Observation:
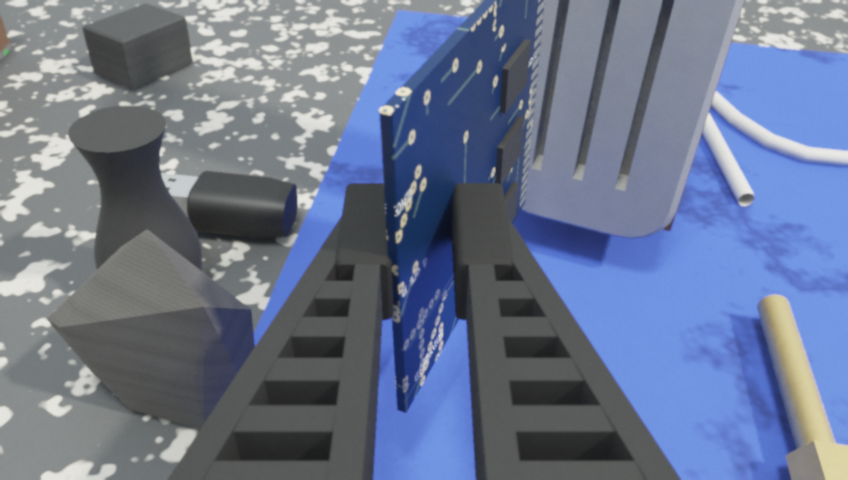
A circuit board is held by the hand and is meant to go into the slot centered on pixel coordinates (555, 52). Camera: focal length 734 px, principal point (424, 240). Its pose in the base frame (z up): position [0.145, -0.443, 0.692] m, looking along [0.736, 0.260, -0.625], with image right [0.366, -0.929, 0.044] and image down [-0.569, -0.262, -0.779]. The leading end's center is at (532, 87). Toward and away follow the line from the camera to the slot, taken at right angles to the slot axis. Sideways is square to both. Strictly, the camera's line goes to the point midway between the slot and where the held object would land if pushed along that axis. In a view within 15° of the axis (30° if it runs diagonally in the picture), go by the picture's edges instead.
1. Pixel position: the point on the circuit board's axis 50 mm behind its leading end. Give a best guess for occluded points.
(417, 255)

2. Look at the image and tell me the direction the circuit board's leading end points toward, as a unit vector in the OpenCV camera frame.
[0.41, -0.60, 0.69]

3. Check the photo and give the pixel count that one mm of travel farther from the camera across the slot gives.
5.1

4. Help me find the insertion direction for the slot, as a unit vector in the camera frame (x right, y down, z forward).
[0.37, -0.57, 0.74]

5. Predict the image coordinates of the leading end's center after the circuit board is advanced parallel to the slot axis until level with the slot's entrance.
(544, 67)

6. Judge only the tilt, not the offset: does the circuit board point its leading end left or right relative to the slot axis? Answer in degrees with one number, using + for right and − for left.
1

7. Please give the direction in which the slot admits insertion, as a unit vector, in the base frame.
[1.00, 0.00, 0.00]

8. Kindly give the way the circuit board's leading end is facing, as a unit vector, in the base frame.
[1.00, -0.05, 0.05]

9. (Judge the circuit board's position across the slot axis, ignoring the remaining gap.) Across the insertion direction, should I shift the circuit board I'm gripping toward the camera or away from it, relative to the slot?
I should shift it toward the camera.

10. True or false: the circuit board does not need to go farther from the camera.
True

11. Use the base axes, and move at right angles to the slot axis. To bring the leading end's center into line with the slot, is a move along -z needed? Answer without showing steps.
No

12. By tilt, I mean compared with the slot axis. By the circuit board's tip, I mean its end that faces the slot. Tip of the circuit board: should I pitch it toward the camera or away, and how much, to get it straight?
Away, 4°

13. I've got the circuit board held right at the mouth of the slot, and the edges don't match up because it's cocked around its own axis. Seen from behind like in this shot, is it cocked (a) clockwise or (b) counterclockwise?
b

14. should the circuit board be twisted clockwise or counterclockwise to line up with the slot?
clockwise

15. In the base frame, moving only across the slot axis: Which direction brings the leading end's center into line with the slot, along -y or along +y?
-y
